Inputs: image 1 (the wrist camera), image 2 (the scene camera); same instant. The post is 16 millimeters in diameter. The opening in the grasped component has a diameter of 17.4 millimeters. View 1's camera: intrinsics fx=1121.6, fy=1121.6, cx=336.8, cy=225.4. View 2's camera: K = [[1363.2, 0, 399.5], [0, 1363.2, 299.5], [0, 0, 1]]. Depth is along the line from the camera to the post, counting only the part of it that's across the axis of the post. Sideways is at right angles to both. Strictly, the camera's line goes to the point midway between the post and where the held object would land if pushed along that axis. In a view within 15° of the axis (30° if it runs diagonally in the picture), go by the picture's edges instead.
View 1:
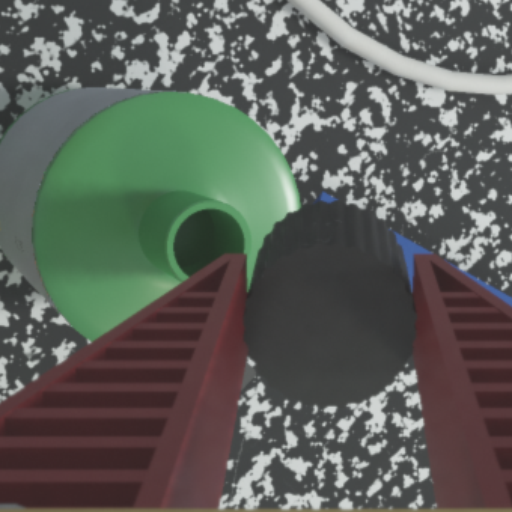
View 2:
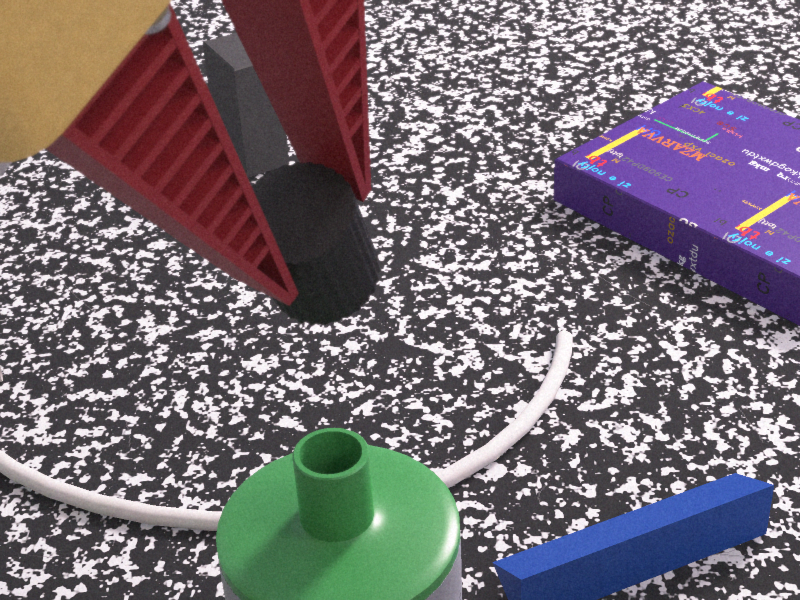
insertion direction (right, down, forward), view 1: [-0.41, -0.12, 0.90]
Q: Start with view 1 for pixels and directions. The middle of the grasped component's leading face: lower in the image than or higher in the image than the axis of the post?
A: higher
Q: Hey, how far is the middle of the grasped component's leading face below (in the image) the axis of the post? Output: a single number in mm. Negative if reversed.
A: -3.4
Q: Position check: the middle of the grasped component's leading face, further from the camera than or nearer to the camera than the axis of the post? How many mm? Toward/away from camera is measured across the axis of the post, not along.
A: 3.7 mm further
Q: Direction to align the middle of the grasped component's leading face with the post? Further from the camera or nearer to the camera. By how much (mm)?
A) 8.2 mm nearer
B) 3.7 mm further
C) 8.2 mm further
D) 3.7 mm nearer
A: D
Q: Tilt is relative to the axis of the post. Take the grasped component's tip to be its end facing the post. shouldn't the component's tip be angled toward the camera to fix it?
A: yes
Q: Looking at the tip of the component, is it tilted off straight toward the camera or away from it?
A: Away
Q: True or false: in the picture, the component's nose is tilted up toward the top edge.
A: True
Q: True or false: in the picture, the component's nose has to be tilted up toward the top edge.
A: False
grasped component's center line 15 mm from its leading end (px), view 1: [330, 308]
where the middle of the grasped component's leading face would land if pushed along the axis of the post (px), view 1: [235, 235]
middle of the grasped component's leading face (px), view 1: [330, 273]
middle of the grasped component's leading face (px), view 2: [324, 275]
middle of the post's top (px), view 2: [330, 452]
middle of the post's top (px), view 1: [209, 245]
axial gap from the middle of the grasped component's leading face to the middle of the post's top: 41.5 mm
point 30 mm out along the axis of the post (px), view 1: [270, 273]
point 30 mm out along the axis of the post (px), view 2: [319, 338]
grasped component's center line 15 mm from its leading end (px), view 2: [305, 234]
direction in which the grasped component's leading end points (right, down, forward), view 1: [0.00, -0.26, 0.97]
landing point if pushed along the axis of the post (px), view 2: [339, 436]
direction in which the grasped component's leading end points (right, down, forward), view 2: [0.19, 0.49, 0.85]
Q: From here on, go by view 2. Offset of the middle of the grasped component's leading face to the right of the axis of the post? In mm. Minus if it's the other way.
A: 2.2
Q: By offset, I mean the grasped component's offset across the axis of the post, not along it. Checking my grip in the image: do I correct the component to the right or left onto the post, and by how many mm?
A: Left, 2.2 mm
